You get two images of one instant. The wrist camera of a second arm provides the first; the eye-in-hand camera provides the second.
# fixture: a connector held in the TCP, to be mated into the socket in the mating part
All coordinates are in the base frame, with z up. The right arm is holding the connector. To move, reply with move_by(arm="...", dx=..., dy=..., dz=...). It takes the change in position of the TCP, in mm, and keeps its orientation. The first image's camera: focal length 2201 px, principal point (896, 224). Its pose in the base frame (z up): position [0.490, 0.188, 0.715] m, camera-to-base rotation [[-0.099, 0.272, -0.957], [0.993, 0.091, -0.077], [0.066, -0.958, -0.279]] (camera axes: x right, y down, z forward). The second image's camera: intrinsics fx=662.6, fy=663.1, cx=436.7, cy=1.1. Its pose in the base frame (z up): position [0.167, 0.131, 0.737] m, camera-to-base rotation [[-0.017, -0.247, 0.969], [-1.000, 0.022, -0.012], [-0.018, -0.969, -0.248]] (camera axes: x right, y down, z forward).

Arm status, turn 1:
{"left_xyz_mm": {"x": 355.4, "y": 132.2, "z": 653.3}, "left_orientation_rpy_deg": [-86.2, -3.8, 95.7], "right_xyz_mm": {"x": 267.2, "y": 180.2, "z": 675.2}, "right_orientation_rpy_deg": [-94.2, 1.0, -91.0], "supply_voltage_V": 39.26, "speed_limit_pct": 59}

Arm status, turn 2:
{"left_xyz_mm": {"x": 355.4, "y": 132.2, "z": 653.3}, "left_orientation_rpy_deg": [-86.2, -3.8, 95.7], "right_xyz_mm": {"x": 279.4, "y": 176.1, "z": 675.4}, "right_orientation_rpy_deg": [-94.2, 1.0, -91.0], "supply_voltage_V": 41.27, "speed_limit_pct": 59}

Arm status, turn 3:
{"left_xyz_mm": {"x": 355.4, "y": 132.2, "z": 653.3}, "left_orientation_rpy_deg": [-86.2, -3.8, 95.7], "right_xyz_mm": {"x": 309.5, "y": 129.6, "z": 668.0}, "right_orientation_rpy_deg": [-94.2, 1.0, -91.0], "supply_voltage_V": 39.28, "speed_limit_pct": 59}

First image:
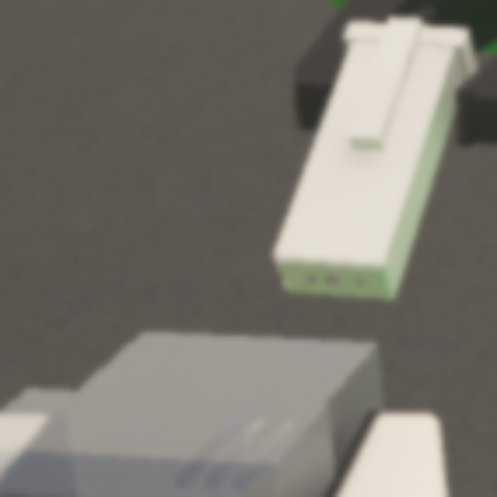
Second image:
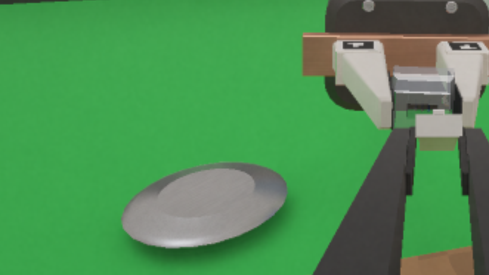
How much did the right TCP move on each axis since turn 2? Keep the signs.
{"x": 30.1, "y": -46.5, "z": -7.4}

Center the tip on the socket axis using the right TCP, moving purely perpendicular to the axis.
move_by(arm="right", dx=0.1, dy=4.4, dz=-0.3)

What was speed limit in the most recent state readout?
59%
